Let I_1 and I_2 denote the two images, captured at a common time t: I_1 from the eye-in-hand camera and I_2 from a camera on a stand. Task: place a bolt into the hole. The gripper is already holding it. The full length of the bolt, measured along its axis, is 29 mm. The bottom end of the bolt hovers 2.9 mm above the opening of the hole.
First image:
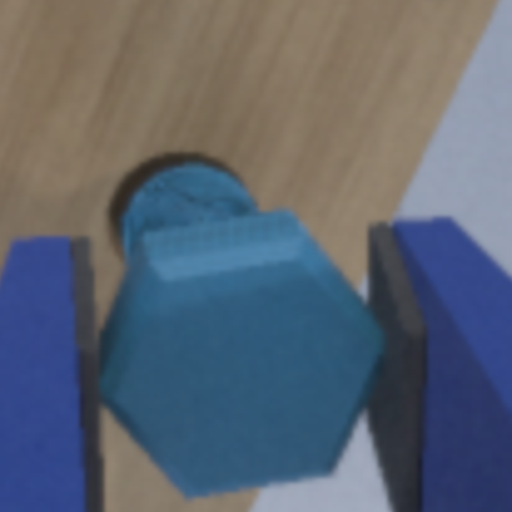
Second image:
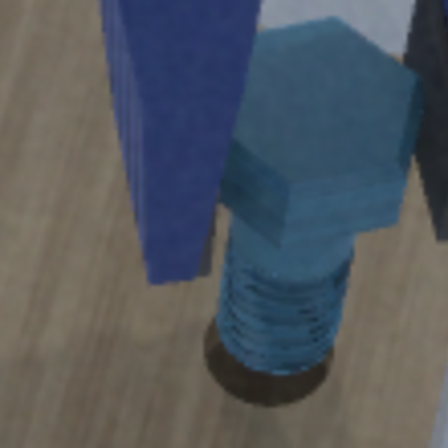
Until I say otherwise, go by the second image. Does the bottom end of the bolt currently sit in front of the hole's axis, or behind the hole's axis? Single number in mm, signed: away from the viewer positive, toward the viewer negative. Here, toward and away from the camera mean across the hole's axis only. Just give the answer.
+0.6
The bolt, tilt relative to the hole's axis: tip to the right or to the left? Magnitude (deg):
left, 1 degree
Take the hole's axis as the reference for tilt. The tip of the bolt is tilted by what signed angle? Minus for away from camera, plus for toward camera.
+5°
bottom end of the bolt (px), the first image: [190, 229]
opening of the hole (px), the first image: [179, 220]
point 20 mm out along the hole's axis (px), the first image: [199, 332]
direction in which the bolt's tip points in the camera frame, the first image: [-0.01, -0.37, 0.93]
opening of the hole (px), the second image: [268, 349]
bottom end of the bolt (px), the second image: [277, 325]
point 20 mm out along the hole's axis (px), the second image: [284, 219]
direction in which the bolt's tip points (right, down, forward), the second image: [-0.06, 0.57, 0.82]
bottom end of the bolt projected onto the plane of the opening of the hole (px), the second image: [274, 343]
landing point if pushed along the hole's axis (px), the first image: [188, 214]
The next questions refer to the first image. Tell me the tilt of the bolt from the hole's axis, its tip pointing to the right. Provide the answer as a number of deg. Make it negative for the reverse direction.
-3
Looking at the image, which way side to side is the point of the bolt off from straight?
Left
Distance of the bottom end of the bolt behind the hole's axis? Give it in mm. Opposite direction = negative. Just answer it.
-0.3
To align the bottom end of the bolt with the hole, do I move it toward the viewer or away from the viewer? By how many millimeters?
away, 0.3 mm
